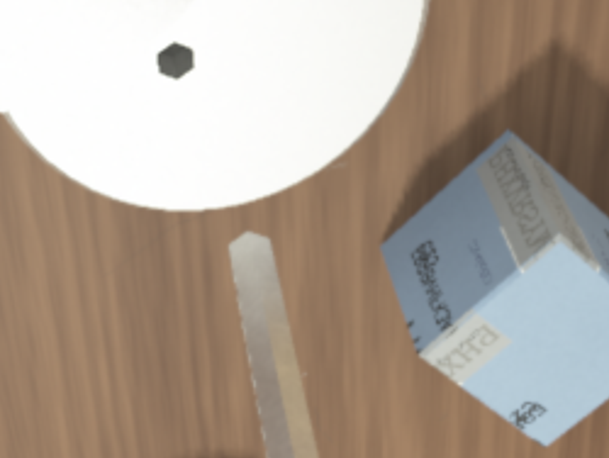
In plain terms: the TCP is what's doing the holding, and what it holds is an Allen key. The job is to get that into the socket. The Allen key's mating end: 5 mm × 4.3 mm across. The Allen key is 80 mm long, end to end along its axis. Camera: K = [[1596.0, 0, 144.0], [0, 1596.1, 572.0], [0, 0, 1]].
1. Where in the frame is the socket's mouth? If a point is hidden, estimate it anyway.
[175, 61]
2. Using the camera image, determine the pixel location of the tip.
[249, 250]
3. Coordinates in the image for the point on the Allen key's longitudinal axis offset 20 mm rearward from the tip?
[272, 360]
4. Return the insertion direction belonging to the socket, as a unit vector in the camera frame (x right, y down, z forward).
[-0.10, -0.71, 0.69]
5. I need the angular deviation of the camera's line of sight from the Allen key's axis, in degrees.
32
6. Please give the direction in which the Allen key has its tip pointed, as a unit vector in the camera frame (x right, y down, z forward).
[-0.06, -0.68, 0.73]
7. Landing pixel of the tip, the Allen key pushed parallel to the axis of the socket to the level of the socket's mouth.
[204, 71]
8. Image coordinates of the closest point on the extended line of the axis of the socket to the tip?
[216, 239]
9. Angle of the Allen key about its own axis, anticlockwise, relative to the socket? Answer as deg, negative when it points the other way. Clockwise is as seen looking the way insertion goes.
2
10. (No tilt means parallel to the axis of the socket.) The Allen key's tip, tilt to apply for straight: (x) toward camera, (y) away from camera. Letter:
x
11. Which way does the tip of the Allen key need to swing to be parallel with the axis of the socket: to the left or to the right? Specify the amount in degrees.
1° left
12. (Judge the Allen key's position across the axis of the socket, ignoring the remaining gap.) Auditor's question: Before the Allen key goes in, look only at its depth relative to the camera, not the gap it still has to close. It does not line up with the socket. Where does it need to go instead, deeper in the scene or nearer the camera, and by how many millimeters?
Nearer the camera, 2.4 mm
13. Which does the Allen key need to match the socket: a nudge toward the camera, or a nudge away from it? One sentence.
It needs a nudge toward the camera.
